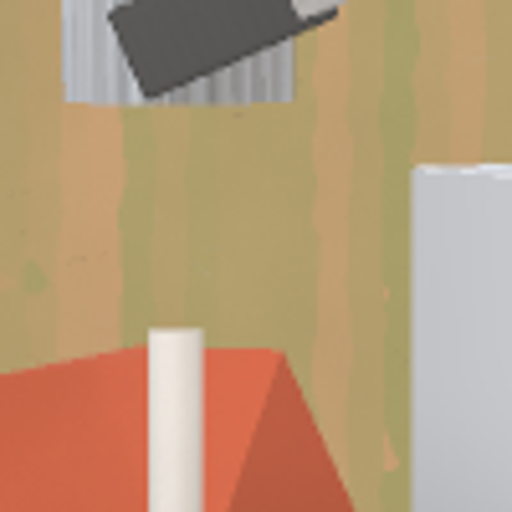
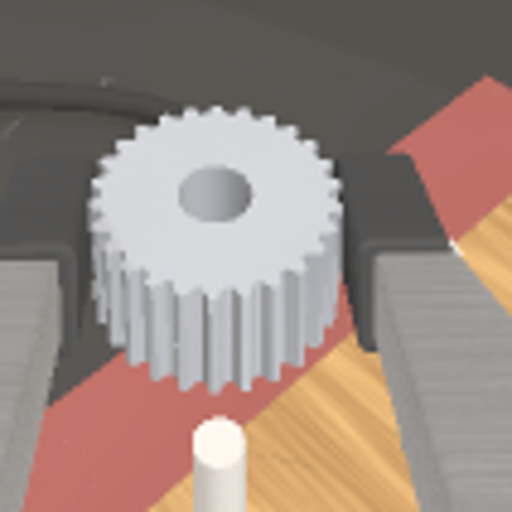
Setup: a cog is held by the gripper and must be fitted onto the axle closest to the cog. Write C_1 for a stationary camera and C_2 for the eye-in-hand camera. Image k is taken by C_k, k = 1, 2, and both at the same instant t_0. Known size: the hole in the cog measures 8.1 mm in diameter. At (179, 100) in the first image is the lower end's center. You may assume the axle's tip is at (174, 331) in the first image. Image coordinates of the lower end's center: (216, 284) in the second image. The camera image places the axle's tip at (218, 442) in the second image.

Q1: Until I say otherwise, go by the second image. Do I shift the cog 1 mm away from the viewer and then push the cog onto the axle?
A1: Yes. It's already straight, so go ahead.
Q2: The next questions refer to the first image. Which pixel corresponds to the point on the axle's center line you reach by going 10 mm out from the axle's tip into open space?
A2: (174, 247)
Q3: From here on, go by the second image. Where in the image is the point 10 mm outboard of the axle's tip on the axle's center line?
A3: (217, 385)
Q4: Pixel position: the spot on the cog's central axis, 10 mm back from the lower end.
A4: (215, 216)
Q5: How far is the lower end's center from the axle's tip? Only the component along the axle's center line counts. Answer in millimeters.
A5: 27 mm
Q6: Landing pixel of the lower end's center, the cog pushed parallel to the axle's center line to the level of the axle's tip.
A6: (219, 447)
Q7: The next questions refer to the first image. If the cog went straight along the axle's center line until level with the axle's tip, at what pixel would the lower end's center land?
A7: (180, 331)
